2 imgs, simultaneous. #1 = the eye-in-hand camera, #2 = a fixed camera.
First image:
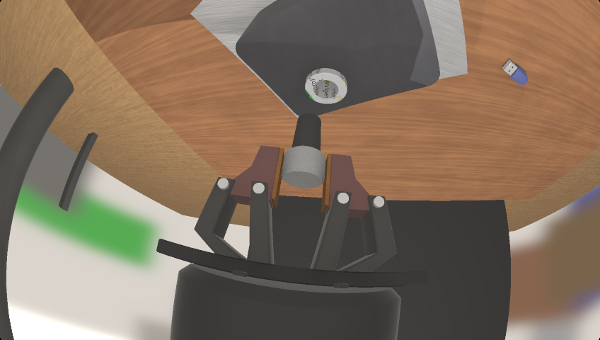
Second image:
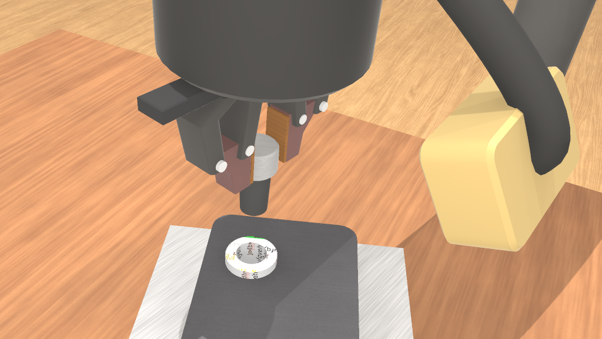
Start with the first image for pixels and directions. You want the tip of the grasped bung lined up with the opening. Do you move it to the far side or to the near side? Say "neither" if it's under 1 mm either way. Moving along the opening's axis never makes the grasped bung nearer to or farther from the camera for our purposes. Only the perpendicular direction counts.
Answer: Near side
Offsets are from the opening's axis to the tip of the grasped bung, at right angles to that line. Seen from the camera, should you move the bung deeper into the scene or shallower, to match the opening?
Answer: Shallower
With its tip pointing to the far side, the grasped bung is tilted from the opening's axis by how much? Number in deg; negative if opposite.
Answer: +1
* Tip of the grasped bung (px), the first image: (309, 121)
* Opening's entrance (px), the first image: (325, 89)
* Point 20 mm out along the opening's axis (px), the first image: (323, 115)
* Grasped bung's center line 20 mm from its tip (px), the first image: (305, 152)
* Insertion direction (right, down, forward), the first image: [0.13, -0.89, 0.44]
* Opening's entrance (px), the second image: (251, 252)
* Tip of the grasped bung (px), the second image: (253, 206)
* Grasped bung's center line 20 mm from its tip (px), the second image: (255, 172)
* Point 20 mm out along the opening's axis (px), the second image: (252, 220)
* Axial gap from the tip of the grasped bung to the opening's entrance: 20.3 mm
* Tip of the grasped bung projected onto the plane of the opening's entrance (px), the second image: (252, 239)
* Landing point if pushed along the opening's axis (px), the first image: (312, 95)
